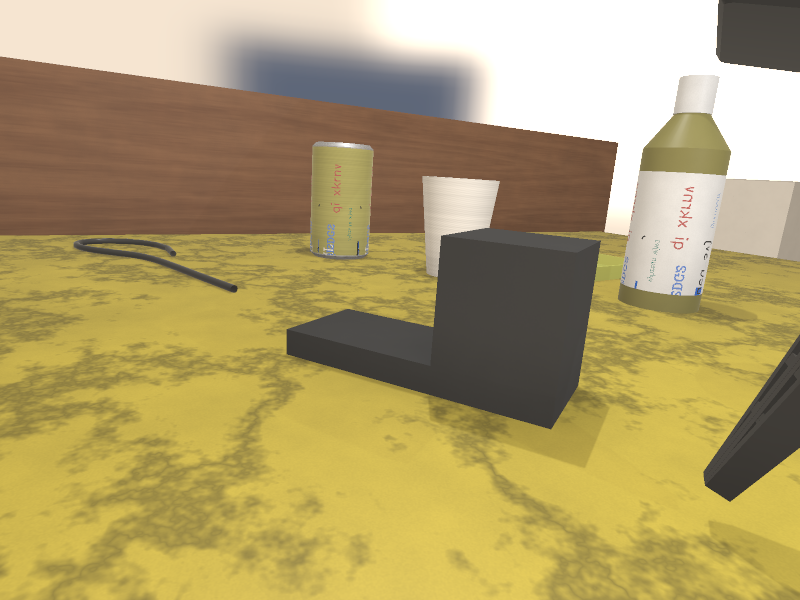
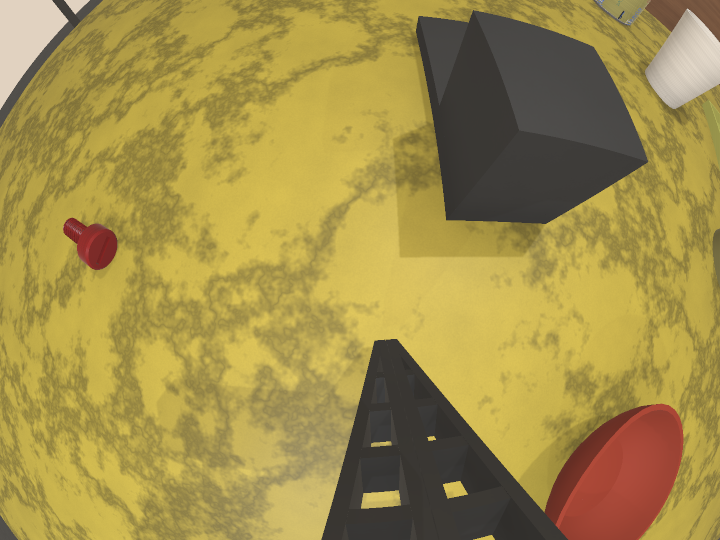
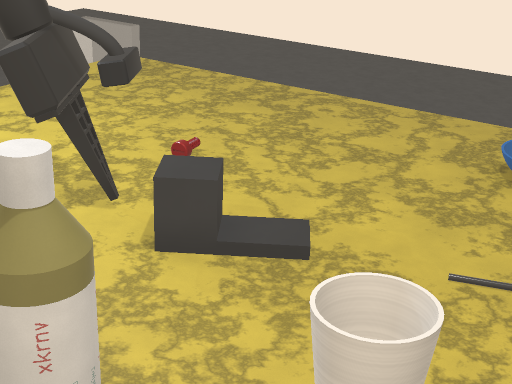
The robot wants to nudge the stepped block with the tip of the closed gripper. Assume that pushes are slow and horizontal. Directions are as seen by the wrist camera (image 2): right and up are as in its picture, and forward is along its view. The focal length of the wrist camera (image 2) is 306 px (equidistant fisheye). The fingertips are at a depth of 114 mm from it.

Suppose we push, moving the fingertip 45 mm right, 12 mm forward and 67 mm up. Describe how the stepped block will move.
It slides along with almost no turn.

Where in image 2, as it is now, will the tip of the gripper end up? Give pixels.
[483, 186]
